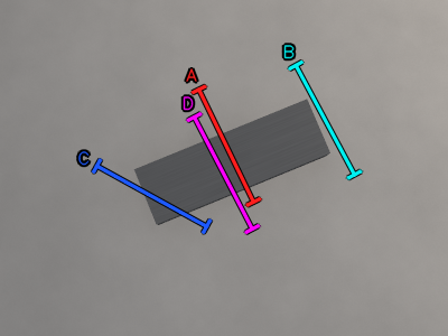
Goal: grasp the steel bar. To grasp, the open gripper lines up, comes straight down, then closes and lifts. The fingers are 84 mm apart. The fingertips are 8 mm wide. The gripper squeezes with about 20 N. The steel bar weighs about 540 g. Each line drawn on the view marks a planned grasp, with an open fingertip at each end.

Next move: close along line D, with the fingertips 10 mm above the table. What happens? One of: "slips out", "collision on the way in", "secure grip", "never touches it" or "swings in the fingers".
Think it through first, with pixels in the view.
Open fingertips: [194, 117] and [252, 229]
Way in: clear.
The fingers overlap it by 5 mm from their tips.
Width at the pads: 38 mm
Once gripped, the pads press on it head-on.
Weight: about 540 g
Center of mass: [232, 162], 9 mm horizontally from the middle of where it's gripped
The pads can hold that.
Answer: secure grip
